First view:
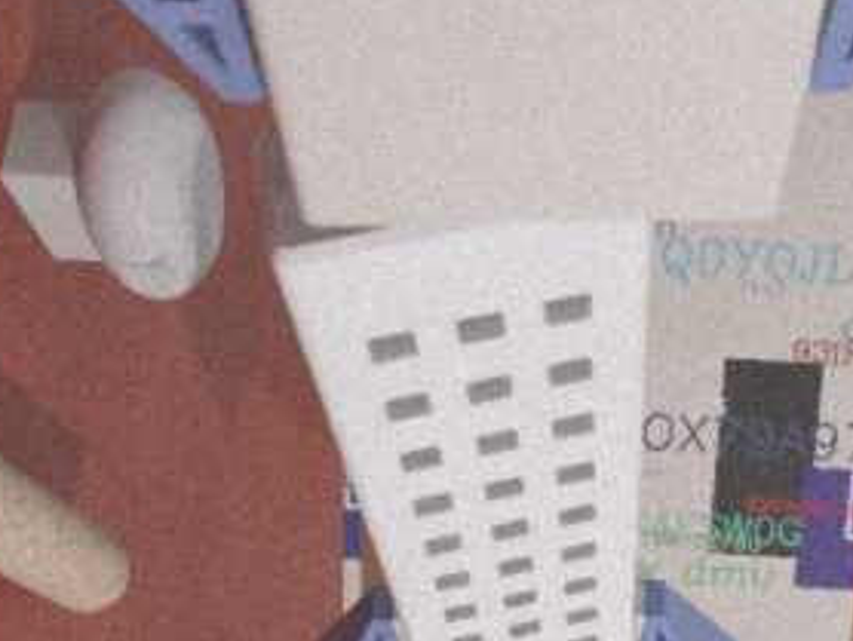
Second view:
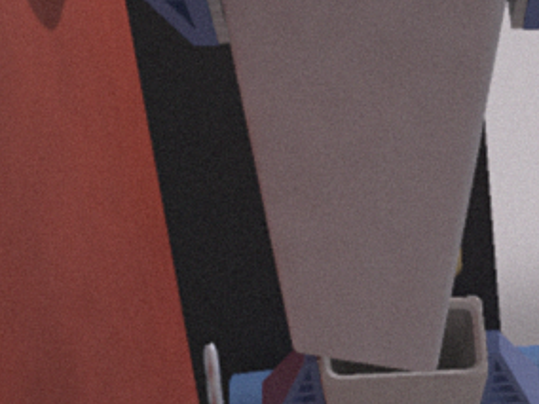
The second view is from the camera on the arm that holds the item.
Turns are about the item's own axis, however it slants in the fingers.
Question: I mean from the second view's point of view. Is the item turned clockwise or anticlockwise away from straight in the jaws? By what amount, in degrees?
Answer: Clockwise, 12 deg
